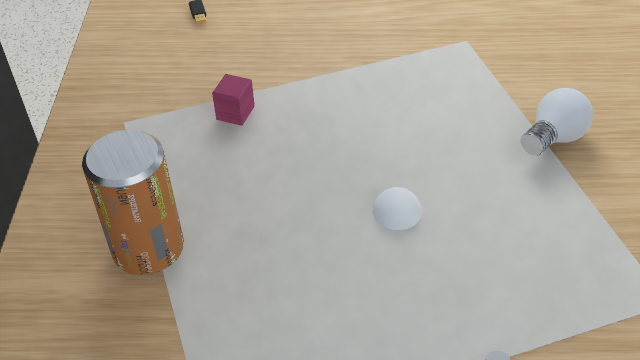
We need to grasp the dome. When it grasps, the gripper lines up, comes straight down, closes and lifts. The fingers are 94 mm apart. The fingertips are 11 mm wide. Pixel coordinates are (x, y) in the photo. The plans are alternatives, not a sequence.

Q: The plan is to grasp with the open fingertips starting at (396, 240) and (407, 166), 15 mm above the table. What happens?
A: It slips out of the fingers as they lift.

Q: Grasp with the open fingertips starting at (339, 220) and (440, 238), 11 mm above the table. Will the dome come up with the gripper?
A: No.
